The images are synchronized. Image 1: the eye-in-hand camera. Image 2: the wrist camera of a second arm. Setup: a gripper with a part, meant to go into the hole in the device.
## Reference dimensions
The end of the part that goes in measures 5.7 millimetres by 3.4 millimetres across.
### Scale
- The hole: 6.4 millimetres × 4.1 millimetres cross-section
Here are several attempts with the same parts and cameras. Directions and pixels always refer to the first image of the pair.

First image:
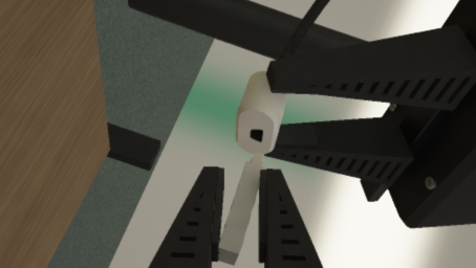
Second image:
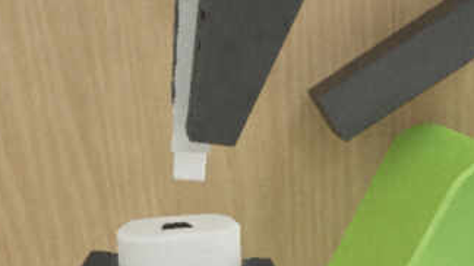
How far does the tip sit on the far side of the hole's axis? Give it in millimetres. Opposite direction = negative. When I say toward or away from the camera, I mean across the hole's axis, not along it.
-2.5
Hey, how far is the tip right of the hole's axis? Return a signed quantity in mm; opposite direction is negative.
2.3
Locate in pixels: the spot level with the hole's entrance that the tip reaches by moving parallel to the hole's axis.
(265, 132)
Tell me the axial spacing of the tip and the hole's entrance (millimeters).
10.1 mm

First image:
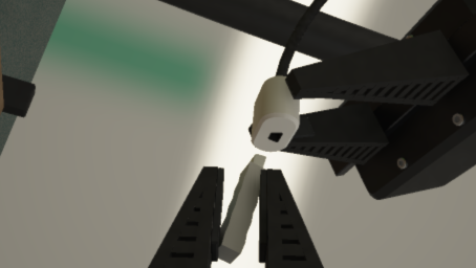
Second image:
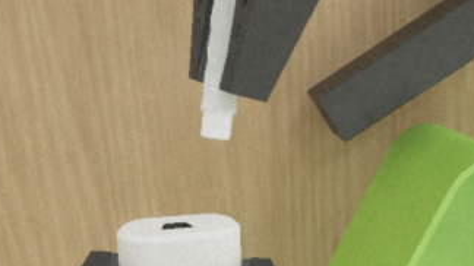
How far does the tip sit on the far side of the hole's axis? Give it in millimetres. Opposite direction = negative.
-10.8
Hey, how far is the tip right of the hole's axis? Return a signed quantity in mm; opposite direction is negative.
-4.9
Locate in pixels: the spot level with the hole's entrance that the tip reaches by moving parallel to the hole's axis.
(261, 117)
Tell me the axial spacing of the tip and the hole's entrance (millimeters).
15.3 mm

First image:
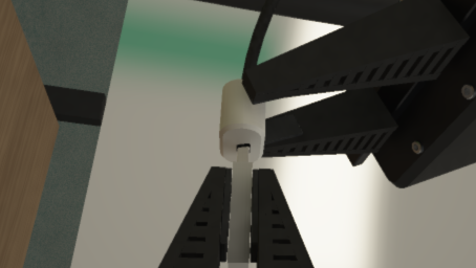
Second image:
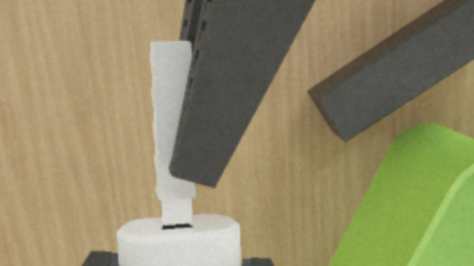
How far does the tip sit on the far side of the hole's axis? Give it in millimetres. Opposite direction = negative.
-0.1
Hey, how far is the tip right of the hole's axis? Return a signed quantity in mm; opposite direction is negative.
0.0
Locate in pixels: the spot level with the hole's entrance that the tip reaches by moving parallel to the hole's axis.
(243, 148)
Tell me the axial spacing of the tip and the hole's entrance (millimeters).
0.9 mm

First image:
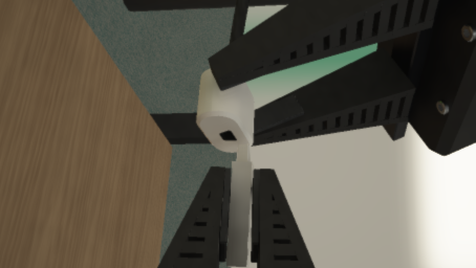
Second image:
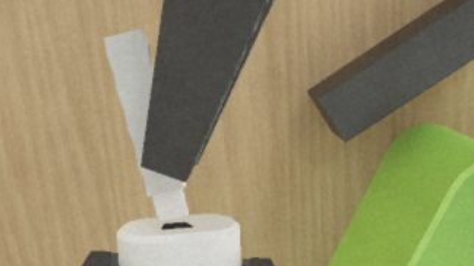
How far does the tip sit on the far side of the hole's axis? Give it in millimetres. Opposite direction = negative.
-0.8
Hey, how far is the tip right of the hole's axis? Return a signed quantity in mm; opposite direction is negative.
5.0
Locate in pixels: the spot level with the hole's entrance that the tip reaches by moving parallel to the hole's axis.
(244, 135)
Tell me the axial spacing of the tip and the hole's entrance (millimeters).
3.6 mm

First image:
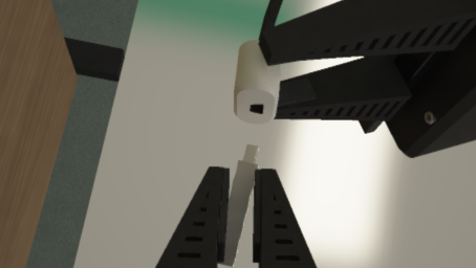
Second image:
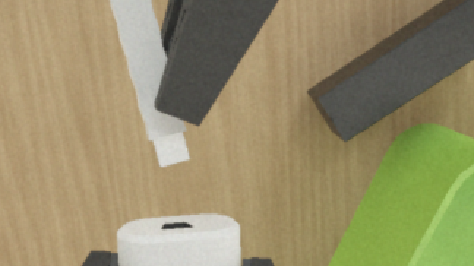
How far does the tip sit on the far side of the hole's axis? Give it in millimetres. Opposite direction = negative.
0.0
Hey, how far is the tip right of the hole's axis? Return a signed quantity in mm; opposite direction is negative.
0.0
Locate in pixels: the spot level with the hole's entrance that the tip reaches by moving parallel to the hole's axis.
(256, 108)
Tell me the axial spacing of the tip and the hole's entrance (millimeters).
12.5 mm
